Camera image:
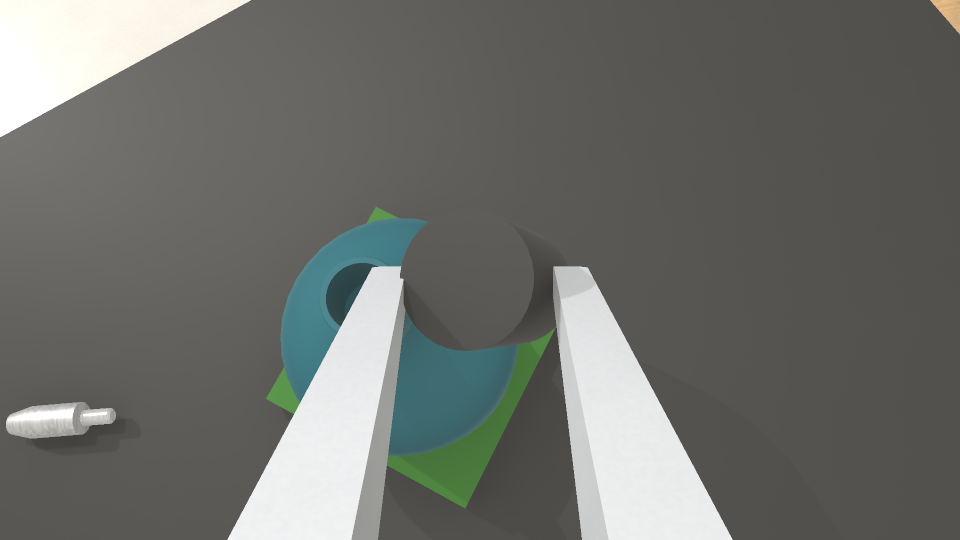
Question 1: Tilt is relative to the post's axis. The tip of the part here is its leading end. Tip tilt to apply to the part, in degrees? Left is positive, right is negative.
+18°
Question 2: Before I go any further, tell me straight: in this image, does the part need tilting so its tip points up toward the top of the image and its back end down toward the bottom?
No
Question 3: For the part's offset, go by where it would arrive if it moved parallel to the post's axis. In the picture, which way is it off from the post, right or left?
right
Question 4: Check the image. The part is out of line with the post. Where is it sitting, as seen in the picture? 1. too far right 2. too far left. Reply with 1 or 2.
1
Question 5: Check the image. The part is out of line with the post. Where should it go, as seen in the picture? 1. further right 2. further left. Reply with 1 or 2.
2
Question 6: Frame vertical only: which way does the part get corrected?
Toward the bottom
